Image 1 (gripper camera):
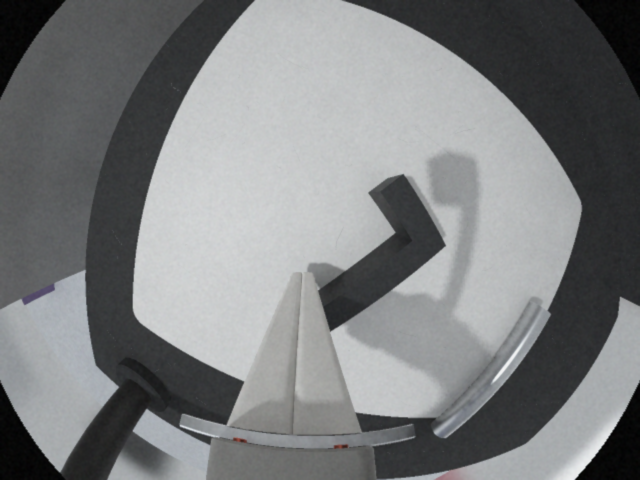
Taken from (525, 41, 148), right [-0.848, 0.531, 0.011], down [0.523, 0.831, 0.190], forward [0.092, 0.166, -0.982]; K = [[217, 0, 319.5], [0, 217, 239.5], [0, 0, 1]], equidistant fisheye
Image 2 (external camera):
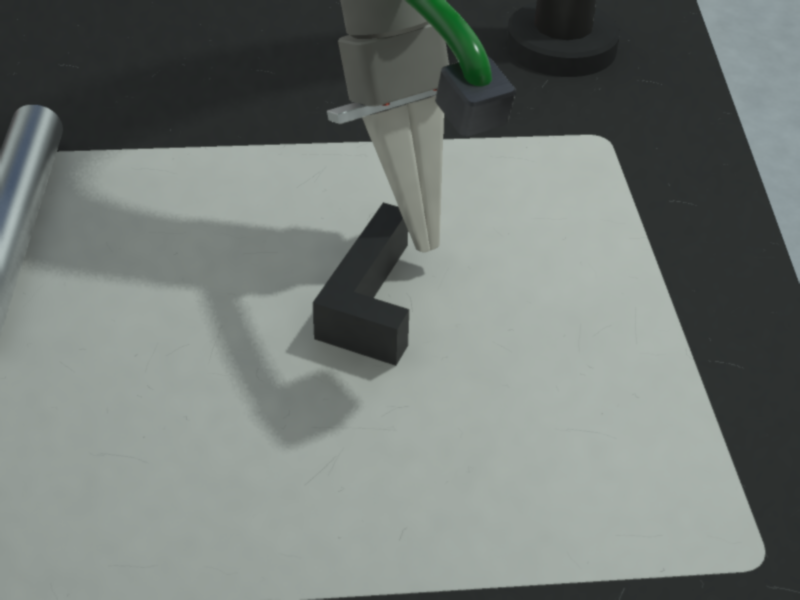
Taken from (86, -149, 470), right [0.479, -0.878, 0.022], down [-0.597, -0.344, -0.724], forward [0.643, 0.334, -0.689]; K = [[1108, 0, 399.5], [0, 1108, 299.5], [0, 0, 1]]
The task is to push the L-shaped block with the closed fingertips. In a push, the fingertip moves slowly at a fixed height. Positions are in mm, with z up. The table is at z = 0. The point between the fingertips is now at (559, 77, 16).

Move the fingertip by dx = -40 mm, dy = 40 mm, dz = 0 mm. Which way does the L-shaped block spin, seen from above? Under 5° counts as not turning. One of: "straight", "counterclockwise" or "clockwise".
counterclockwise

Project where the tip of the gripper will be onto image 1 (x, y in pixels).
(384, 291)

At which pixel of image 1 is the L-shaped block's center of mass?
(378, 259)
